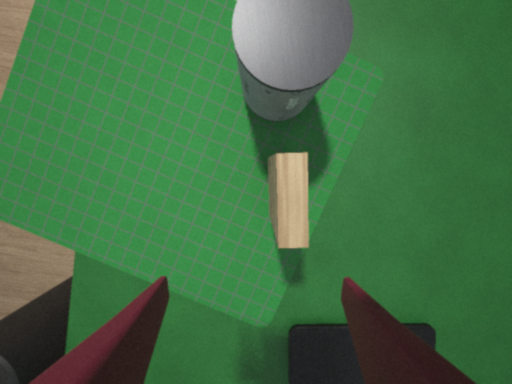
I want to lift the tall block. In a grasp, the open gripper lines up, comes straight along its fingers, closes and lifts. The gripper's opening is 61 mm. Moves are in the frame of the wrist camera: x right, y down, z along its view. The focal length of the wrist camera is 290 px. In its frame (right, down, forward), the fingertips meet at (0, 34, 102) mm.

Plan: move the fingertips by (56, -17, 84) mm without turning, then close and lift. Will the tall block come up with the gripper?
No

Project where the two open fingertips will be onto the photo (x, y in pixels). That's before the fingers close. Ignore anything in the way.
(295, 218) and (390, 218)

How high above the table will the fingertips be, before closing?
104 mm

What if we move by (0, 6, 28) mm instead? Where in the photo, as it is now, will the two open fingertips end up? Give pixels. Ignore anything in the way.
(187, 280) and (323, 281)

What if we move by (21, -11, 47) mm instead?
(237, 236) and (356, 236)

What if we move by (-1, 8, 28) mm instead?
(185, 284) and (320, 285)

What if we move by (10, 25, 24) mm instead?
(208, 327) and (348, 328)
